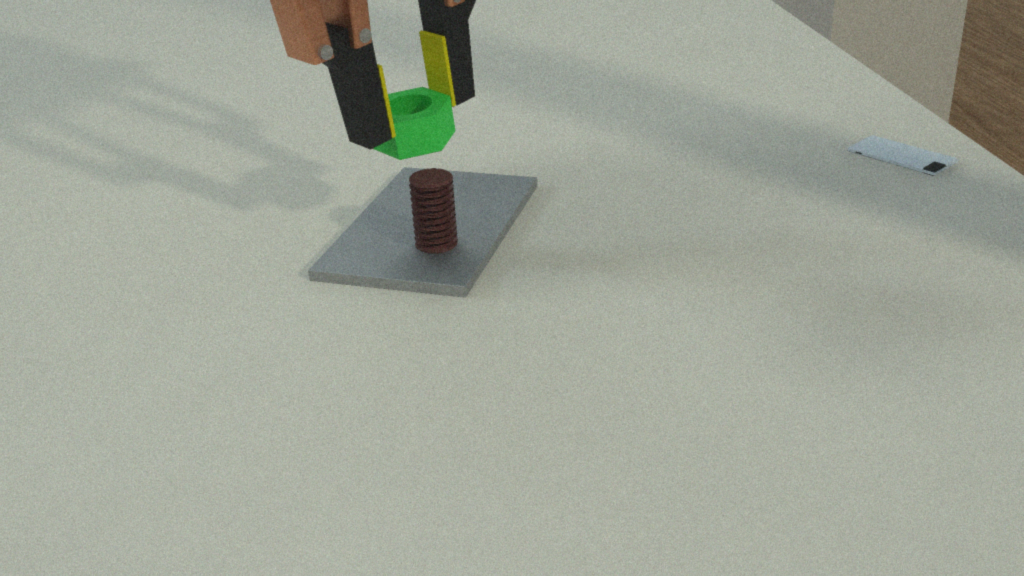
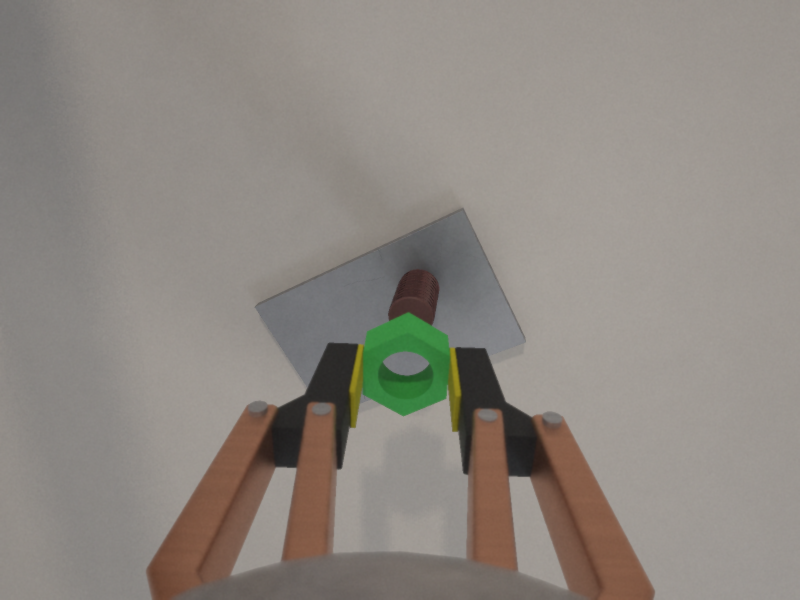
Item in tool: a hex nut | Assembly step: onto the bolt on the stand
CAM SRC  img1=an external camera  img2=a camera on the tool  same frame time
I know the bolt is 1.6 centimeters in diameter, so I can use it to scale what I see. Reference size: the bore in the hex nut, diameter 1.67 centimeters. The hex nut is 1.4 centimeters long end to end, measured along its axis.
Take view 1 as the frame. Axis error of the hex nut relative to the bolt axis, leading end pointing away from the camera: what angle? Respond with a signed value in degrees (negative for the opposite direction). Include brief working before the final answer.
If it were straight, the hex nut would be seen about 69° from end-on
It's seen about 65° from end-on
Its back end leans 69 - 65 = 4° nearer to the camera, so its leading end points further from the camera
Answer: 4

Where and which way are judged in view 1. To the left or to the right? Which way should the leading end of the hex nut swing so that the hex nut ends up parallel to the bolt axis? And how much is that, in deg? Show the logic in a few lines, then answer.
Leading end at (414, 140)
10 mm back along its center line: (409, 114)
If it were straight, that would be at (412, 113)
The difference has a component of 2.4 px to the left
At about 2.92 px/mm, that's 2.4 / 2.92 = 0.8 mm
Its back end leans asin(0.8 / 10) = 5° that way, so its leading end points to the right
Answer: 5 degrees left

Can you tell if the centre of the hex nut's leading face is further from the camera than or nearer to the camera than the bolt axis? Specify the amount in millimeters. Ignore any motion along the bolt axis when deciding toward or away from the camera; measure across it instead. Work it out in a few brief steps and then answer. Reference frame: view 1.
View 1: leading end at (414, 140), bolt at (430, 176)
View 2: leading end at (406, 353), bolt at (410, 318)
Let g be the gap along the axis, d the offset away from view 1's camera, and s the offset to the right in view 1
s ≈ -4.5 mm
In view 1 it looks 12.8 mm out along the axis: 0.92 g + 0.39 d = 12.8
In view 2 it looks 11.3 mm out along the axis: 0.45 g + 0.79 d - 0.41 s = 11.3
Solving: g = 11.7 mm, d = 5.3 mm
Answer: 5.3 mm further
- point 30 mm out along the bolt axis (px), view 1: (423, 94)
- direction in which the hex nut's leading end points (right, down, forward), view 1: [0.12, 0.83, 0.55]
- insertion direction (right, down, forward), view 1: [0.04, 0.87, 0.49]
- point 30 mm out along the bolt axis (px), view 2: (398, 364)
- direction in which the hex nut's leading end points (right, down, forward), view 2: [0.03, -0.41, 0.91]
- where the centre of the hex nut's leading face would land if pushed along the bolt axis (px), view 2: (410, 336)
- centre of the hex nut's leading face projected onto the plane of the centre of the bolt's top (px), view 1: (417, 171)
